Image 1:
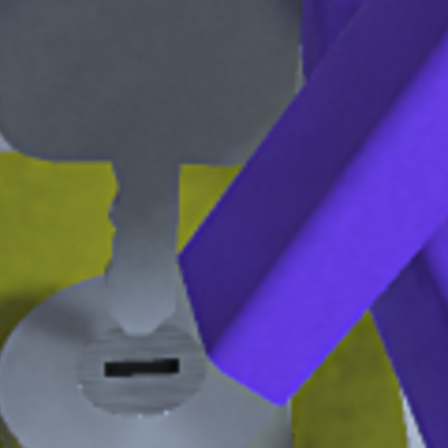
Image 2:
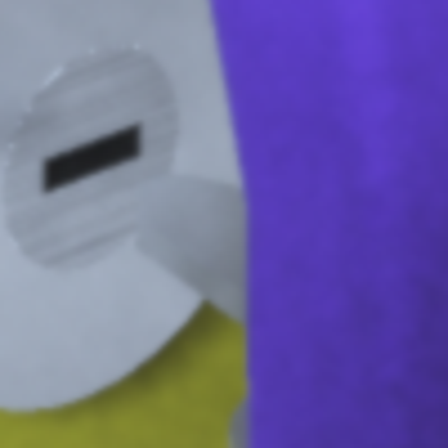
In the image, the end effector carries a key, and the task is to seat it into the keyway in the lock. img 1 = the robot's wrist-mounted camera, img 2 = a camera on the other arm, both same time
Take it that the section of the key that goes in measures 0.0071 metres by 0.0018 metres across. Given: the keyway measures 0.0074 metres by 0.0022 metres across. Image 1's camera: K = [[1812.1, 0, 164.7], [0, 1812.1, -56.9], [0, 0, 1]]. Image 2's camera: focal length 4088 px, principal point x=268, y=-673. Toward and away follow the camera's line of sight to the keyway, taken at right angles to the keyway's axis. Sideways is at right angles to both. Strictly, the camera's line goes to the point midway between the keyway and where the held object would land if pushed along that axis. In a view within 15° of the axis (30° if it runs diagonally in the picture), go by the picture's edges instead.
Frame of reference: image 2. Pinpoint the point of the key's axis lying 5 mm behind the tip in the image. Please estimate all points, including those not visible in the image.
x=210, y=230
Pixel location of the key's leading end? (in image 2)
x=155, y=192
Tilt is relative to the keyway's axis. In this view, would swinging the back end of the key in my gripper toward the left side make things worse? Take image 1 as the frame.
No
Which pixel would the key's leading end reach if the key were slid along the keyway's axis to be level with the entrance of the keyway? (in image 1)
x=142, y=367
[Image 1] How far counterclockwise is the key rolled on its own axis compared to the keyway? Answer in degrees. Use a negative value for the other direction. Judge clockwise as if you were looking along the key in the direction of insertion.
0
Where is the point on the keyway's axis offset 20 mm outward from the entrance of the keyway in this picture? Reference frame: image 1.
x=125, y=213
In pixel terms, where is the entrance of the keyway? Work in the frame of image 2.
x=91, y=157
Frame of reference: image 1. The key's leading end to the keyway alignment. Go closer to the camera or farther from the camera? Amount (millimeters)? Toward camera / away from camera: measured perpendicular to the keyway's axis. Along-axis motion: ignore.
0.0 mm
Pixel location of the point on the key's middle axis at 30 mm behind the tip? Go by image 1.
x=144, y=70
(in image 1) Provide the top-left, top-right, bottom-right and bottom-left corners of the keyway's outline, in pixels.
x=104, y=361, x=178, y=358, x=178, y=374, x=104, y=377
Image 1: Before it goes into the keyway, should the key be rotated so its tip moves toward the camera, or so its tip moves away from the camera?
It should be rotated so its tip moves away from the camera.
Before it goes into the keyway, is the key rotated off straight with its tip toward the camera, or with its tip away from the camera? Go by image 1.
It's rotated with its tip toward the camera.
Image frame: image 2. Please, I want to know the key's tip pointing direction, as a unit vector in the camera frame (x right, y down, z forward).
[-0.62, -0.26, 0.74]
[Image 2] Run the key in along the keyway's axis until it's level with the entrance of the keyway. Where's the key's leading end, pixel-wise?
x=90, y=159
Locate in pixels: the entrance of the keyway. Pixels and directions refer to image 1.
x=141, y=368
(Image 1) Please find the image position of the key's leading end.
x=138, y=327
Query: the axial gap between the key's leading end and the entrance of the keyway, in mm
5.4 mm
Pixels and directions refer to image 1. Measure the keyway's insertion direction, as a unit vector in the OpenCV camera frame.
[0.07, 0.85, 0.53]
